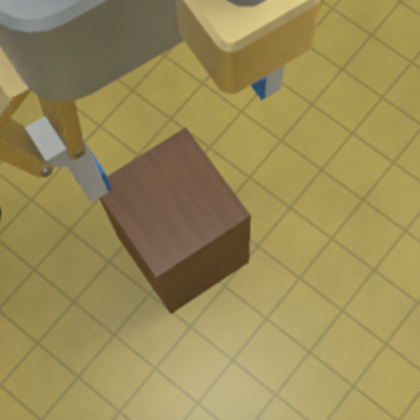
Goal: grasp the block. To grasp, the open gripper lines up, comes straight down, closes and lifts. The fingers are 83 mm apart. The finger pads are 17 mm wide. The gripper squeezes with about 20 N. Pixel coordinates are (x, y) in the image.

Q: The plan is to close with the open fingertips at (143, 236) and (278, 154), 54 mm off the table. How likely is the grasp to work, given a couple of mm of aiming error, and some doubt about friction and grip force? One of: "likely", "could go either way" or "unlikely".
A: unlikely
